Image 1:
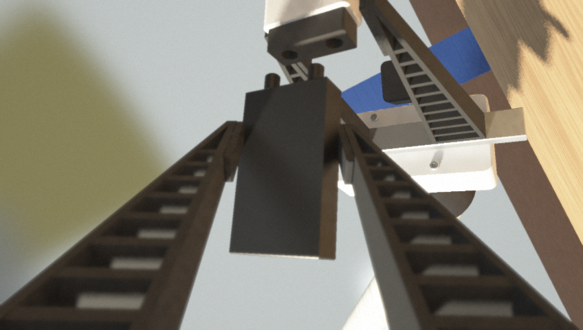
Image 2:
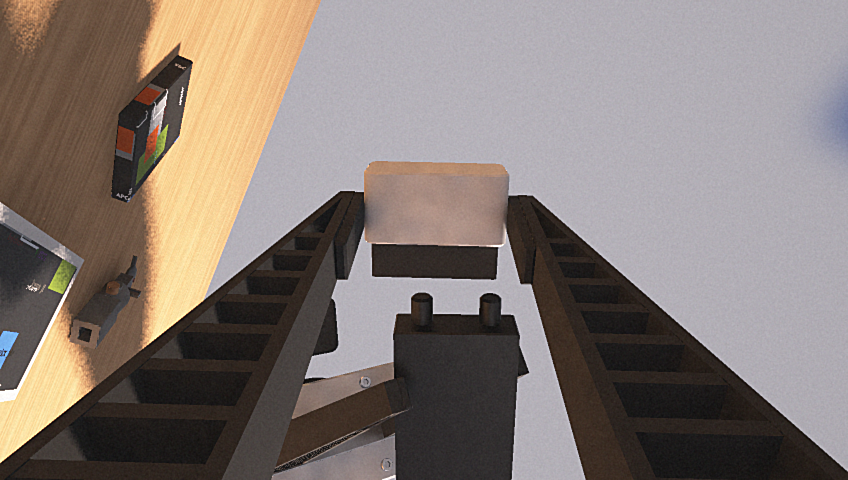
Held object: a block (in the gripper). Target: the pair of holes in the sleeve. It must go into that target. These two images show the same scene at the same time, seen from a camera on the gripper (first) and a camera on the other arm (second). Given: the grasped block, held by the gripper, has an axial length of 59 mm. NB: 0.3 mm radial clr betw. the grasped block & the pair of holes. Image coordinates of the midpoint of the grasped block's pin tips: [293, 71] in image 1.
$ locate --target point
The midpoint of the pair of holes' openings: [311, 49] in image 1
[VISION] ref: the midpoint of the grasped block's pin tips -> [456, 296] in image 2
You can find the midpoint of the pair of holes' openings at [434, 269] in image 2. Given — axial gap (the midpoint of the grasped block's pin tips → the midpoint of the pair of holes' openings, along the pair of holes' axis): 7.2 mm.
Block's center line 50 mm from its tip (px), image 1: [283, 224]
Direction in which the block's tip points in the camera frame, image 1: [0.06, -0.96, 0.26]
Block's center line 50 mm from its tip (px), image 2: [453, 468]
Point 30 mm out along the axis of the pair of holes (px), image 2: [431, 382]
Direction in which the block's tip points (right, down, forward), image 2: [0.00, -0.95, -0.30]
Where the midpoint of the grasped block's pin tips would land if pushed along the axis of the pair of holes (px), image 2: [457, 267]
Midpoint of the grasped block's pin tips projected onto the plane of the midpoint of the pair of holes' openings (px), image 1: [294, 51]
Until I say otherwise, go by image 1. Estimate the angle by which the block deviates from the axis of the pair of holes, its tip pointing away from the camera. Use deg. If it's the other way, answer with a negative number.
0
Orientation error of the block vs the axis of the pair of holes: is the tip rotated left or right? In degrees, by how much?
Right, 1°
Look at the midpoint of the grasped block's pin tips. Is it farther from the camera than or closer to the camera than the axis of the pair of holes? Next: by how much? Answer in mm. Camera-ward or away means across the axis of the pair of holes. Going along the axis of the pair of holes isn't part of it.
Farther, 1.5 mm
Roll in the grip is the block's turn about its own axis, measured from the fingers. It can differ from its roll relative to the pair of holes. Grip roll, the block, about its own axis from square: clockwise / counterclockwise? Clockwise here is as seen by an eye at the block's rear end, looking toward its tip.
Counterclockwise
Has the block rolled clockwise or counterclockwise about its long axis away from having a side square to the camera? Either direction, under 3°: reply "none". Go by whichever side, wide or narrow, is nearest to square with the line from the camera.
Counterclockwise
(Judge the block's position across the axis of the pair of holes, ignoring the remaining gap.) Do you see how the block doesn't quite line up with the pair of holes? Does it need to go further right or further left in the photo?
It needs to go further right.
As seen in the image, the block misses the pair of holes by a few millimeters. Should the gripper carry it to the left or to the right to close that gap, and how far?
To the right, 5.4 mm
